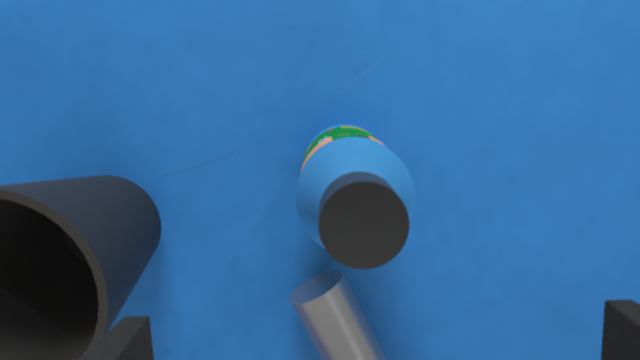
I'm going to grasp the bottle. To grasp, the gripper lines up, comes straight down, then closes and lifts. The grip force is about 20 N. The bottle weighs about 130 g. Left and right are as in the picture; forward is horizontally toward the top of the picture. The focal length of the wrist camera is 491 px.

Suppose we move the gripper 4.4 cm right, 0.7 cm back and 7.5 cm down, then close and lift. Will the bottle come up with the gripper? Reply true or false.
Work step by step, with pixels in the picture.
Open fingertips: (343, 271) and (604, 262)
Their height above the table: 10.1 cm
Way in: a finger hits the bottle at (341, 264).
Answer: false
